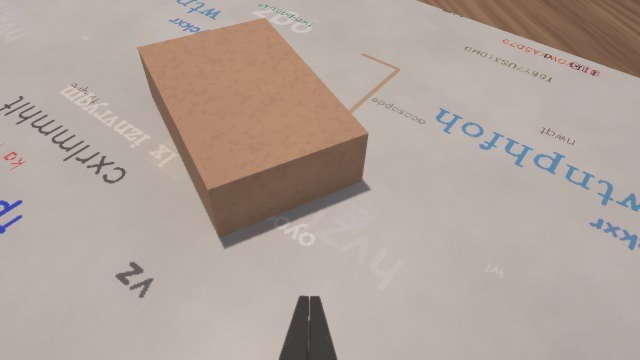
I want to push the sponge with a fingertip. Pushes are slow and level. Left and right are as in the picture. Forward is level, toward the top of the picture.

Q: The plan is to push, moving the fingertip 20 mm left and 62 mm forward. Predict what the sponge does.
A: It slides along with almost no turn.

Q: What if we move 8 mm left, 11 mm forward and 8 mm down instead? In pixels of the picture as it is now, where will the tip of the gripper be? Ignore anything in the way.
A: [285, 283]

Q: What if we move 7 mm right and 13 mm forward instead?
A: [332, 266]

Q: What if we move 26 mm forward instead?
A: [310, 235]

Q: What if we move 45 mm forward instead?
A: [311, 194]
